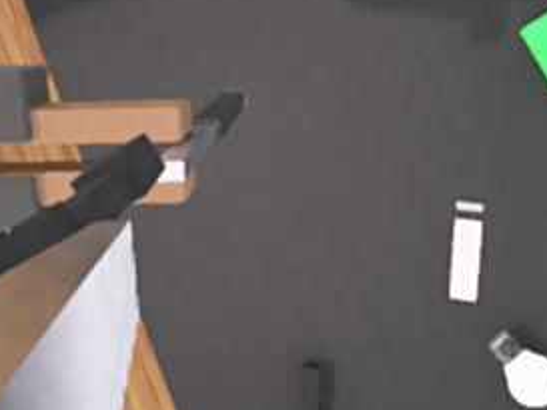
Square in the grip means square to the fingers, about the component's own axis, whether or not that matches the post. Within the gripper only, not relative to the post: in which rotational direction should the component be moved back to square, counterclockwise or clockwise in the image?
Clockwise

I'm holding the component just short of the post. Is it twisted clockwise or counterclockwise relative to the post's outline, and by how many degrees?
Counterclockwise, 28 degrees.

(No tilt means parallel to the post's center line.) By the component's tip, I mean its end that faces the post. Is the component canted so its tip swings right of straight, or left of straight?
Left

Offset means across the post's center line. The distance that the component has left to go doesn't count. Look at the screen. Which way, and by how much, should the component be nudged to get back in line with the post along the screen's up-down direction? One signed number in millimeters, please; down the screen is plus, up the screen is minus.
+7.4 mm

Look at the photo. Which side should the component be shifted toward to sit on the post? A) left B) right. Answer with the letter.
B

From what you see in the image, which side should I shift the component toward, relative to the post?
The right
